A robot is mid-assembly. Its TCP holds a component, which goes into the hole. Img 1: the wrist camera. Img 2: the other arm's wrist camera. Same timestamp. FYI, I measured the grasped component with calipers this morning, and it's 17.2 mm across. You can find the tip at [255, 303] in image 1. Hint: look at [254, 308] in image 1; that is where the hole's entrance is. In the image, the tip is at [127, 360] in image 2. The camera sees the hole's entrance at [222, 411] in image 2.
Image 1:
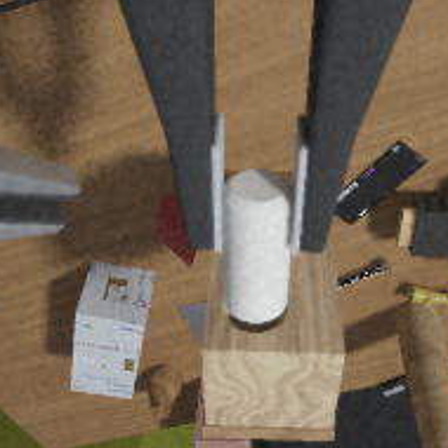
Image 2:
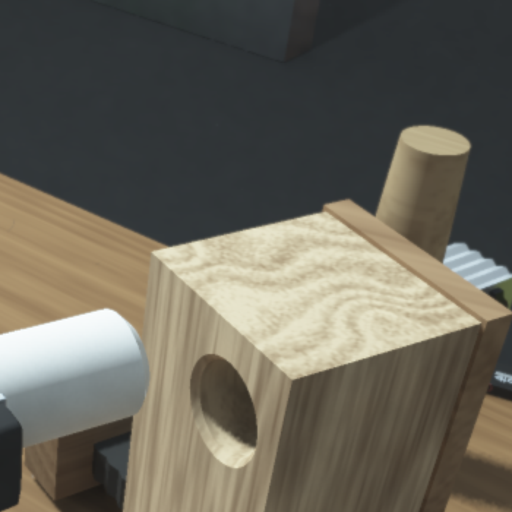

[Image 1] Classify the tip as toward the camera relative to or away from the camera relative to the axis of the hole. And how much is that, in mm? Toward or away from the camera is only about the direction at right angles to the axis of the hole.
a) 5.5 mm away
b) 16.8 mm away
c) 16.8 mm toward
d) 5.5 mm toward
c
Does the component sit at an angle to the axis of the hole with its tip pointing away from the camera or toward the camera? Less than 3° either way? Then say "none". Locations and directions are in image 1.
none
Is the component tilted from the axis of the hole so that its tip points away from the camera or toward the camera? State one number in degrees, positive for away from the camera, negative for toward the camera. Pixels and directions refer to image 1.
0
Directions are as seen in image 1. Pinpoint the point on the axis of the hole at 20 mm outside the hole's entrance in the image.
[256, 262]
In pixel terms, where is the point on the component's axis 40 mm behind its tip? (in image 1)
[258, 188]
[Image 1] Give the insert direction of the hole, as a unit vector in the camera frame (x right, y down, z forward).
[-0.02, 0.78, 0.63]
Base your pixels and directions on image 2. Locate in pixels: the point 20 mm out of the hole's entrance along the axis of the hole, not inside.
[122, 441]
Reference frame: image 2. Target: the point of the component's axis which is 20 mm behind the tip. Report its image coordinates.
[12, 391]
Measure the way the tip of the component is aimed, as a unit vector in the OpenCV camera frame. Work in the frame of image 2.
[0.88, -0.26, 0.40]
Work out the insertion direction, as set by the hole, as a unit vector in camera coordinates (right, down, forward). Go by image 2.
[0.88, -0.26, 0.40]
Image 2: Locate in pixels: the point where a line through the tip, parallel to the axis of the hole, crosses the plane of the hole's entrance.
[235, 330]
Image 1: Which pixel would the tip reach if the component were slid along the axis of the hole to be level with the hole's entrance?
[253, 350]
